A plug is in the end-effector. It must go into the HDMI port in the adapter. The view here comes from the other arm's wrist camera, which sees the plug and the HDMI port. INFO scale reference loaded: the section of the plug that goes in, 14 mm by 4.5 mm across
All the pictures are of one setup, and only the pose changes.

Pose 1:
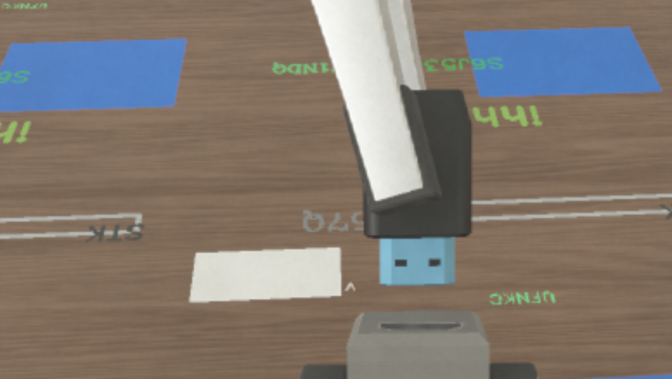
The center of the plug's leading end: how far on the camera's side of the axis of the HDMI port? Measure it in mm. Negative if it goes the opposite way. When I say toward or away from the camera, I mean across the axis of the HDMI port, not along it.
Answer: -6.3
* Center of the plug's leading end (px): [417, 284]
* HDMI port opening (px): [420, 326]
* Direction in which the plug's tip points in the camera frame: [0.01, 0.98, 0.18]

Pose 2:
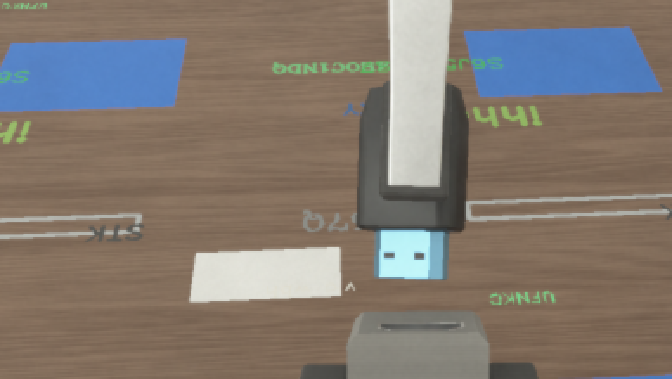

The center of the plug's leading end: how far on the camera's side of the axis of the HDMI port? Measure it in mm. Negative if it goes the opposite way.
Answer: -6.1
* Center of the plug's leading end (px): [408, 278]
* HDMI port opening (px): [420, 326]
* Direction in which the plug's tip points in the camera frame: [-0.04, 1.00, 0.07]

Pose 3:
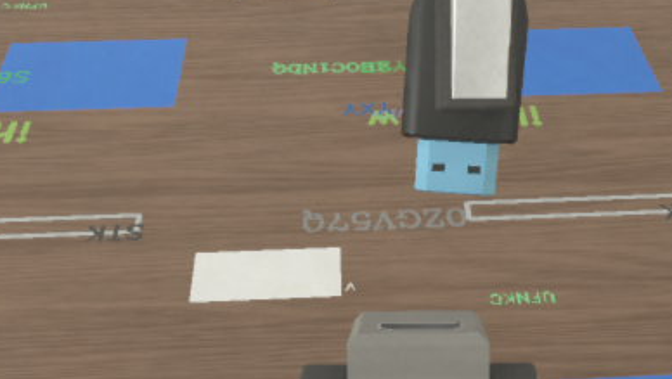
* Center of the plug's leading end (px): [454, 193]
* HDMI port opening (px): [420, 326]
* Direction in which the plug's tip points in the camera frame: [-0.07, 0.97, 0.23]

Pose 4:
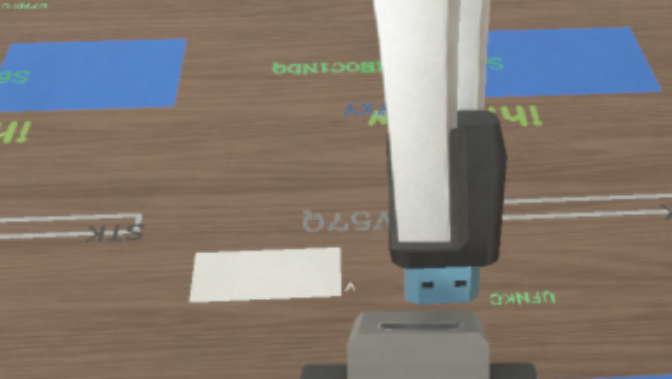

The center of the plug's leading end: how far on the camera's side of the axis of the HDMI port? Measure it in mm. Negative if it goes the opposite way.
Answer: -8.2
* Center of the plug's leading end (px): [441, 298]
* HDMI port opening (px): [420, 326]
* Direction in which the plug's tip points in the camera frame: [-0.01, 0.85, 0.52]

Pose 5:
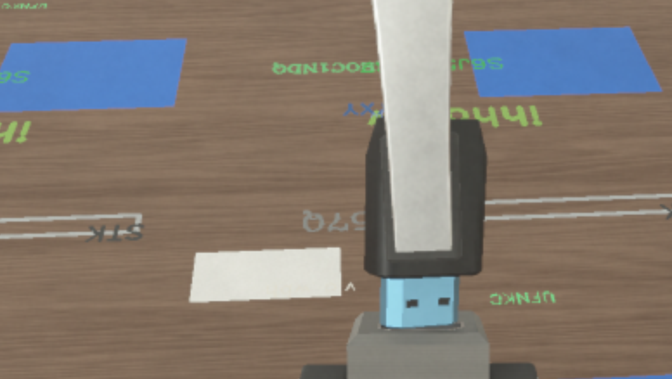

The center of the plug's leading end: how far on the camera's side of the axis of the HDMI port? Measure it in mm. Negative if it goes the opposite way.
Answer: 6.4
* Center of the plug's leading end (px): [421, 324]
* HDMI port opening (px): [420, 326]
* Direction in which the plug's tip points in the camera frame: [-0.02, 0.98, 0.22]
